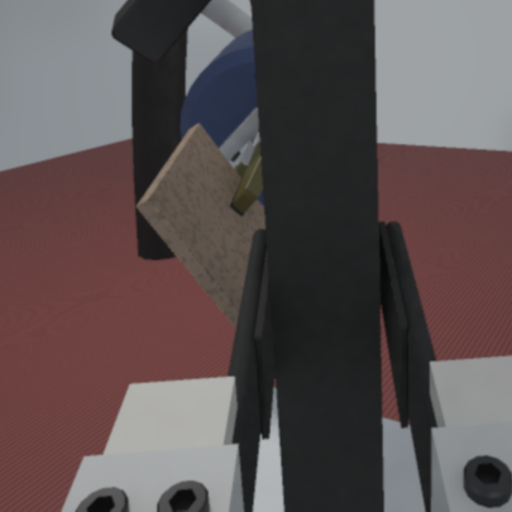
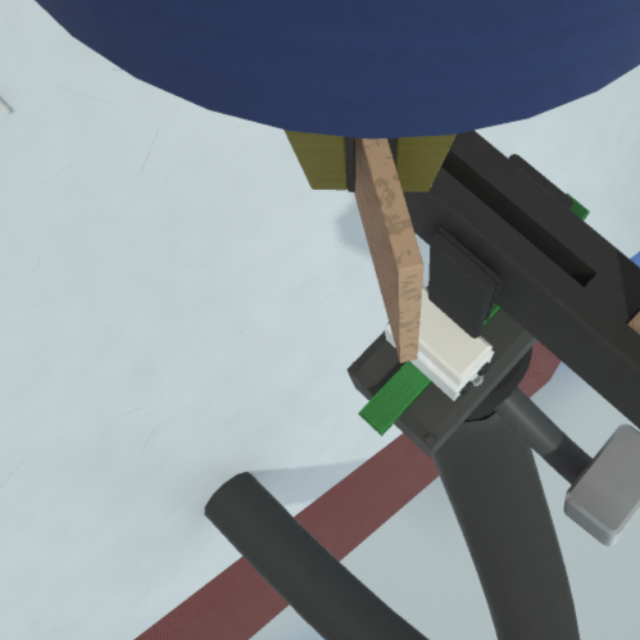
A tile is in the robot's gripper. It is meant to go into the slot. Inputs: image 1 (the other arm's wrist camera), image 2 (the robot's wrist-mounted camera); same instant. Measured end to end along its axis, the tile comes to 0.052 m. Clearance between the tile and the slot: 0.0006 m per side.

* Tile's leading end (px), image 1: (206, 282)
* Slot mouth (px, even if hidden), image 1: (330, 251)
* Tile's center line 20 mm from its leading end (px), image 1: (222, 239)
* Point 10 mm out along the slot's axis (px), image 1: (333, 228)
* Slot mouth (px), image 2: (506, 209)
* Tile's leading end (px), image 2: (378, 252)
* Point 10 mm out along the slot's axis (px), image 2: (513, 187)
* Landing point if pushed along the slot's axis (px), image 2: (378, 264)
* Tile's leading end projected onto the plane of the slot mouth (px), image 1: (199, 299)

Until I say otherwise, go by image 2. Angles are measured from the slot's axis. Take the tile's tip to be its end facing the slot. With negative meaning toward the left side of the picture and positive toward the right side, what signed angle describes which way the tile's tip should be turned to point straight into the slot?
-1.9°

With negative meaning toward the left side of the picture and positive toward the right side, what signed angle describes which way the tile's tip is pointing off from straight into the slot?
+1.9°

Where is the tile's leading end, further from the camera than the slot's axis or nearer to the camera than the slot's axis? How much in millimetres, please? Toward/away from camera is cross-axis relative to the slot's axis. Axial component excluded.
19 mm nearer

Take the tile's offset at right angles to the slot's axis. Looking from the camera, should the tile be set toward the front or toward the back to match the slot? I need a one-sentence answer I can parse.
It should be set toward the back.

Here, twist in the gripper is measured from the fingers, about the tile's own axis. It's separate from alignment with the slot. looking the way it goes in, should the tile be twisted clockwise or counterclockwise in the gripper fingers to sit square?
clockwise

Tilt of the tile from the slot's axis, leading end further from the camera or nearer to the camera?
Further

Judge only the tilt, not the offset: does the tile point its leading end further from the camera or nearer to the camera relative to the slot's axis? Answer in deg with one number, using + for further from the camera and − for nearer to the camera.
1.7

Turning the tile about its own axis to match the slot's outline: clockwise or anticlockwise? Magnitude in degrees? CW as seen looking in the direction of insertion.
32.0° anticlockwise

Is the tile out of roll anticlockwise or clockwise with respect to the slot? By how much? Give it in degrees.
32.0° clockwise

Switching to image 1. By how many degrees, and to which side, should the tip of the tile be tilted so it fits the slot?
2.1° to the left

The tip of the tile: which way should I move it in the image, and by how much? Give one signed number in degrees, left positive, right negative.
2.1°
